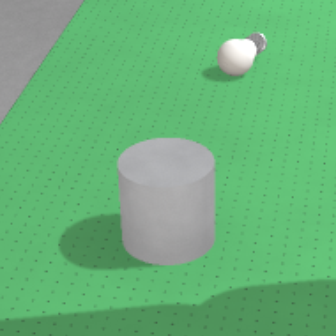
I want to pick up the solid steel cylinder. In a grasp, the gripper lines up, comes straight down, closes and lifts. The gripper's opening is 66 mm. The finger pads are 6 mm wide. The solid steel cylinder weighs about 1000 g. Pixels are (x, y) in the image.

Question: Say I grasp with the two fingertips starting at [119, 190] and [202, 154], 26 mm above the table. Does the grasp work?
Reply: No.
